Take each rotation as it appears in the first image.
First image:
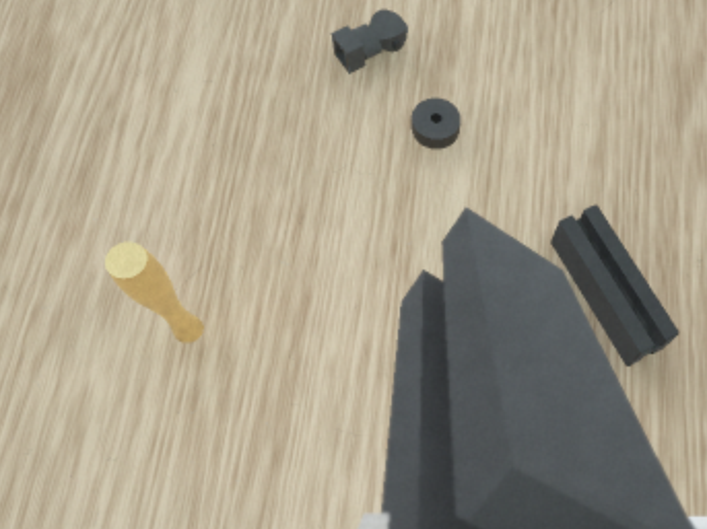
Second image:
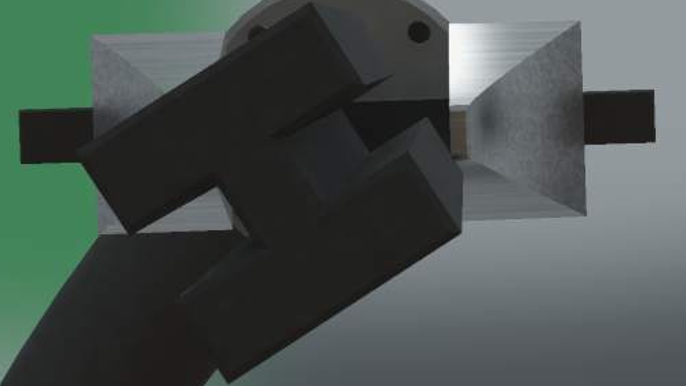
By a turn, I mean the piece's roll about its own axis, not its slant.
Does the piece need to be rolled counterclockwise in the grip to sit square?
yes
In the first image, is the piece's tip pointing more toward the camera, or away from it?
away
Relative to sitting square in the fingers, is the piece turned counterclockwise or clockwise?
clockwise
